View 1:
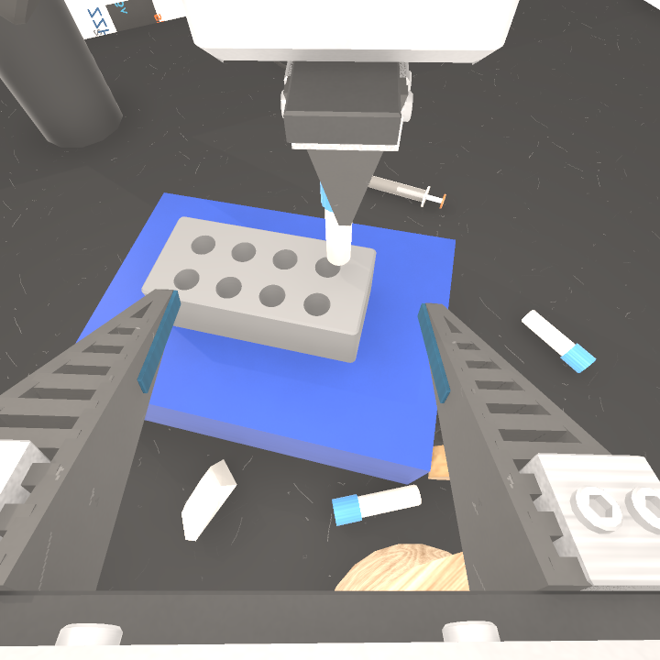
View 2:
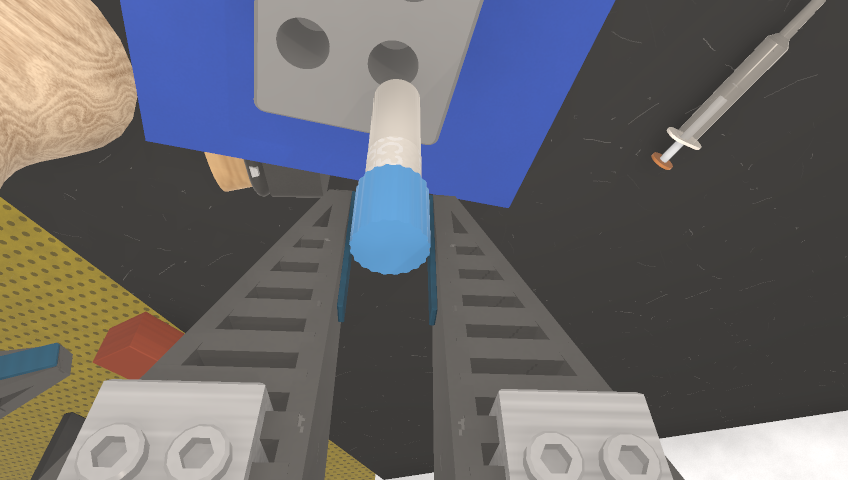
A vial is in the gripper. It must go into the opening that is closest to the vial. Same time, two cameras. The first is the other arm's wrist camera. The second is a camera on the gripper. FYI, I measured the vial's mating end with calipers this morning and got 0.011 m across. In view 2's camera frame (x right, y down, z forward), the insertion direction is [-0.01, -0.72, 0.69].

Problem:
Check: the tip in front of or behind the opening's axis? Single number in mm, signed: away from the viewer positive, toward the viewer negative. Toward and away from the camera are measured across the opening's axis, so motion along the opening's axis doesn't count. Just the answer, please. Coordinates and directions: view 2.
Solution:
5.1
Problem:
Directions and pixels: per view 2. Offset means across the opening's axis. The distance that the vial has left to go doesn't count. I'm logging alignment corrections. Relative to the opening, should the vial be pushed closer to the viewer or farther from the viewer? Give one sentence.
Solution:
It should be pushed closer to the viewer.
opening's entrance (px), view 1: [327, 267]
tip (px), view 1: [338, 256]
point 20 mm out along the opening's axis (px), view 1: [326, 238]
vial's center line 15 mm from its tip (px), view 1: [338, 234]
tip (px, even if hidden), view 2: [397, 98]
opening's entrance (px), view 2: [393, 65]
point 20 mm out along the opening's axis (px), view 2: [390, 110]
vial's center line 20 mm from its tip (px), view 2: [394, 147]
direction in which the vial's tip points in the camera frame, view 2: [-0.01, -0.72, 0.69]
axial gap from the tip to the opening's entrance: 6.3 mm
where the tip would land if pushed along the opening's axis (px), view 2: [397, 85]
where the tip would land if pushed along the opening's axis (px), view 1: [338, 265]
